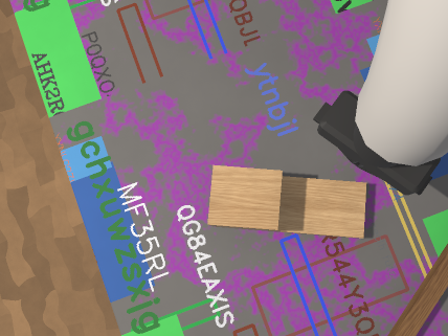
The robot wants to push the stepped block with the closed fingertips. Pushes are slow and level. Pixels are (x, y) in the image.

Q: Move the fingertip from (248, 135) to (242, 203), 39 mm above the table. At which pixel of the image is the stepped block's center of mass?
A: (269, 202)

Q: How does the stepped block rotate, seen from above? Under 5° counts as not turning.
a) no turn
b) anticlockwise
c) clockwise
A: b
